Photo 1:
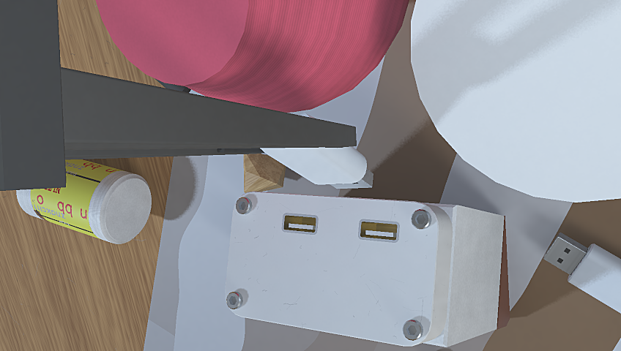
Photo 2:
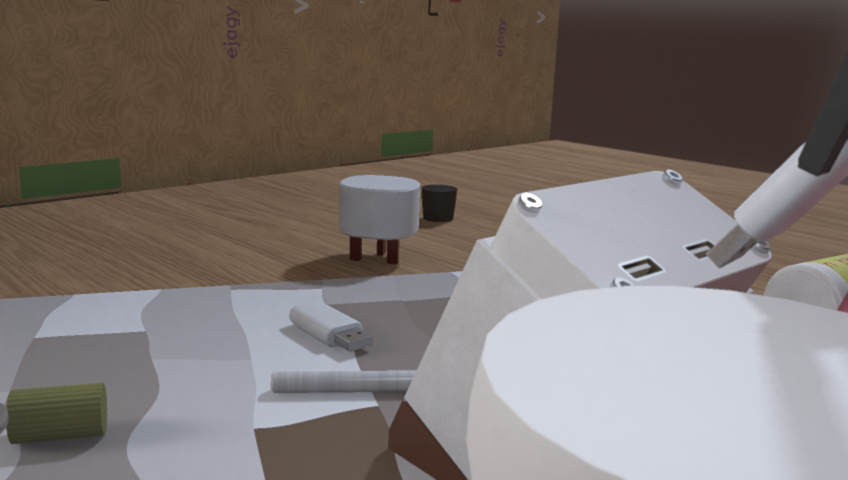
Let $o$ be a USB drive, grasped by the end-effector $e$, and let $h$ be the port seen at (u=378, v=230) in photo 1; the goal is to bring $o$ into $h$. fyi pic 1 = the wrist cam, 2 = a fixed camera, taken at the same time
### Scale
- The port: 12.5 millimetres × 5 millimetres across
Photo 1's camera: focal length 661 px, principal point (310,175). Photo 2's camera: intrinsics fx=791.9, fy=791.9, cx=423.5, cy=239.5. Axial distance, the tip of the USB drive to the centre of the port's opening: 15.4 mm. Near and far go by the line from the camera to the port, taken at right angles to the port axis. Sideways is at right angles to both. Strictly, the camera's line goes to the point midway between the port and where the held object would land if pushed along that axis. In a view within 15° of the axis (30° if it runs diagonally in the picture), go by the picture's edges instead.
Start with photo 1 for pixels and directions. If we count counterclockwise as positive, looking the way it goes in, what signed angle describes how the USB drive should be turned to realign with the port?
-5°
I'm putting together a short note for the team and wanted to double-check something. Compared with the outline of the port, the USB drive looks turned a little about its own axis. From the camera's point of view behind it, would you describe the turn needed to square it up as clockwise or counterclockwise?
Clockwise
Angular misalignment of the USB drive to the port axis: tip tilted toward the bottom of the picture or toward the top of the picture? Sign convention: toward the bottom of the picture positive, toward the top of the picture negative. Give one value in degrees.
+11
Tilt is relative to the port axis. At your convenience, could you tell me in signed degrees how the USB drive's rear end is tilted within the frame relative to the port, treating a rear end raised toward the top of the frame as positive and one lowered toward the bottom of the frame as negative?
+11°
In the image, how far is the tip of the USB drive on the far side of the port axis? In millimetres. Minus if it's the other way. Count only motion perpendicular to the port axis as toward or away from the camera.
+3.5
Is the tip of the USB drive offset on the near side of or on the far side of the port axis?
Far side
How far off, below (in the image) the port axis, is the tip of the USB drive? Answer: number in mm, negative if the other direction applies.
-14.0
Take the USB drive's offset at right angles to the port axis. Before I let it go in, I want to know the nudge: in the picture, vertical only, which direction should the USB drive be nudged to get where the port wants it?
Down
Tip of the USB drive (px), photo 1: (354,181)
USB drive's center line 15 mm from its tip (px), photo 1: (333,166)
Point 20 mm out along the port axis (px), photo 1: (351,228)
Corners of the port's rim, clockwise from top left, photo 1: (361,221), (397,224), (396,240), (360,236)
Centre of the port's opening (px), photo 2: (642,268)
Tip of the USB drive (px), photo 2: (723,255)
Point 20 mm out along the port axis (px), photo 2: (682,204)
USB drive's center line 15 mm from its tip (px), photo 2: (769,213)
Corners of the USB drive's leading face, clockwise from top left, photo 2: (704,254), (728,243), (741,257), (718,269)
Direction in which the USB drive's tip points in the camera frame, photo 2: [-0.42, 0.64, 0.64]
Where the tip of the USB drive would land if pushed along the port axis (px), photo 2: (690,304)
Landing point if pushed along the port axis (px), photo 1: (375,186)
